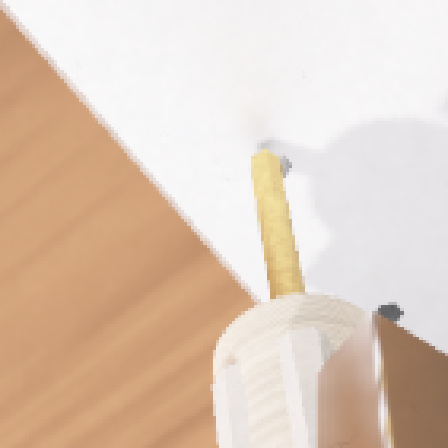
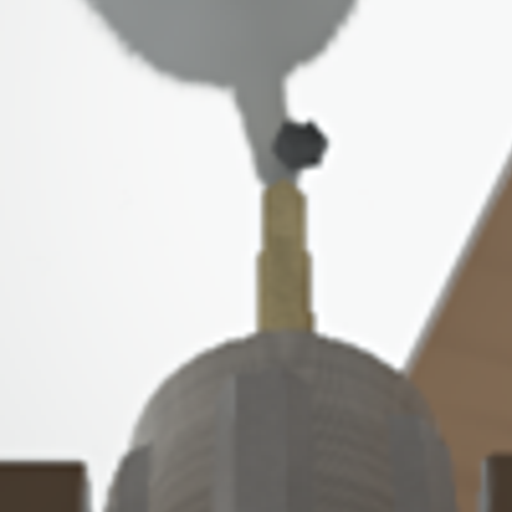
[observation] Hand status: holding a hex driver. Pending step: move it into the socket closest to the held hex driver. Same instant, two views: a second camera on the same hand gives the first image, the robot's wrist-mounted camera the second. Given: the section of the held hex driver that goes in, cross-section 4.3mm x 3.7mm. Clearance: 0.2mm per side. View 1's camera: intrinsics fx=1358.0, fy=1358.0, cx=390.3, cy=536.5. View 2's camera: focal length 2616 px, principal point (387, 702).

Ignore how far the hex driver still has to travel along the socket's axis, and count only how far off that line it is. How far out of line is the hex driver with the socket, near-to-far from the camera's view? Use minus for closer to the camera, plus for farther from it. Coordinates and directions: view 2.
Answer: +3.3 mm
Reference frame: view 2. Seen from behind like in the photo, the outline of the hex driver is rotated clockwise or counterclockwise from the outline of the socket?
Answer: counterclockwise
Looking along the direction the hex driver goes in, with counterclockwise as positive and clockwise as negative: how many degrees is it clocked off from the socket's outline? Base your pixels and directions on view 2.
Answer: 24°
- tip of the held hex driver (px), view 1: (264, 161)
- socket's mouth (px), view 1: (275, 166)
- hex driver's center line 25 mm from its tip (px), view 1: (285, 279)
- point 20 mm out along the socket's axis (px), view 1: (292, 256)
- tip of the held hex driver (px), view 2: (283, 204)
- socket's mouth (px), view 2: (302, 145)
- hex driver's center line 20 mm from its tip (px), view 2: (285, 326)
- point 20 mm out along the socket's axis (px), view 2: (305, 261)
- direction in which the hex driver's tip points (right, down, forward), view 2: [-0.04, -0.57, 0.82]
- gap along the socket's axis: 3.2 mm
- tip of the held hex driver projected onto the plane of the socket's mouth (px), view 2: (283, 186)
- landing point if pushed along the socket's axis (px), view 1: (261, 148)
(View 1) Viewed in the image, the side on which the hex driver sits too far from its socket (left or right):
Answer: Left
